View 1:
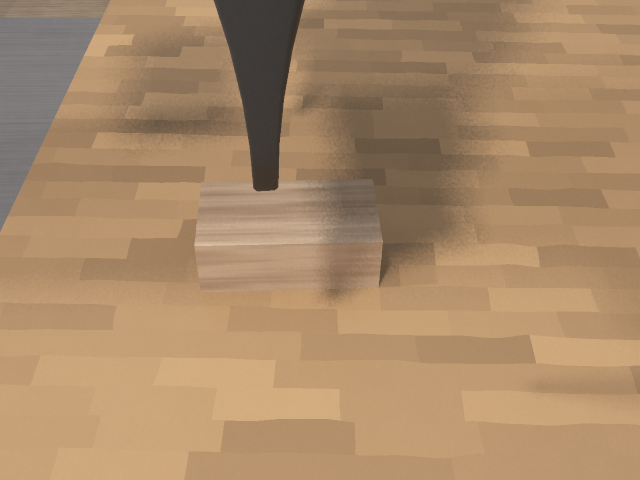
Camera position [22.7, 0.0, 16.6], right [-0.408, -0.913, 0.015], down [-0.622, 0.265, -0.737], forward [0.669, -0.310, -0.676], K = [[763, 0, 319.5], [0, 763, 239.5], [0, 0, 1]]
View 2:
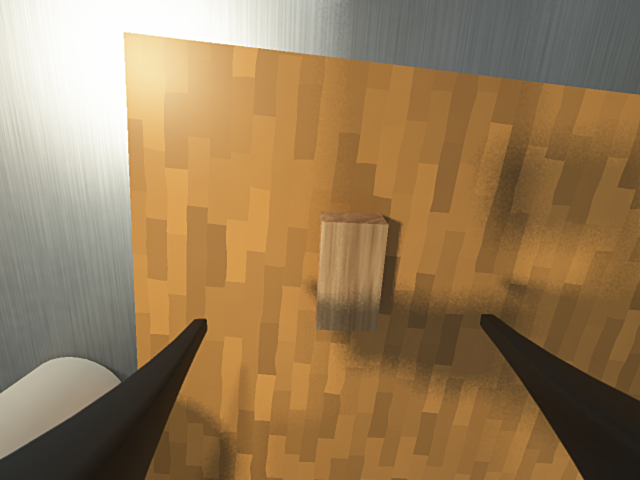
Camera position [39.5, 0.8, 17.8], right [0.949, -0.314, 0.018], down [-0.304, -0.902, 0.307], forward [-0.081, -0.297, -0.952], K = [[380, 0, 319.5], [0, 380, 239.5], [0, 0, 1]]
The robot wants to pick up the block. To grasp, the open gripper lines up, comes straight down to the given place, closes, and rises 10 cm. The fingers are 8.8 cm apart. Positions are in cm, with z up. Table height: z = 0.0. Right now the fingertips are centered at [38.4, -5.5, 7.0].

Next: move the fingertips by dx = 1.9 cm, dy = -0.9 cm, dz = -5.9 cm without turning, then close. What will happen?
It's held firmly, and lifts cleanly.

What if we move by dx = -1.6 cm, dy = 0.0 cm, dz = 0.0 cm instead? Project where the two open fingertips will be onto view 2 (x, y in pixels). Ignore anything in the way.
[161, 338] and [432, 333]

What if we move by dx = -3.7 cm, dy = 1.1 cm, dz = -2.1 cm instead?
[116, 297] and [354, 294]

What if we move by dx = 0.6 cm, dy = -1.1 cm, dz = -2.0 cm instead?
[247, 317] and [479, 313]

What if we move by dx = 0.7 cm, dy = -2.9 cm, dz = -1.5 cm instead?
[265, 361] and [496, 357]

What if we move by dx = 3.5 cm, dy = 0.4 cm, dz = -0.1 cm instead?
[307, 279] and [587, 275]

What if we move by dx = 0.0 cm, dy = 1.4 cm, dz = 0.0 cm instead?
[189, 287] and [472, 283]
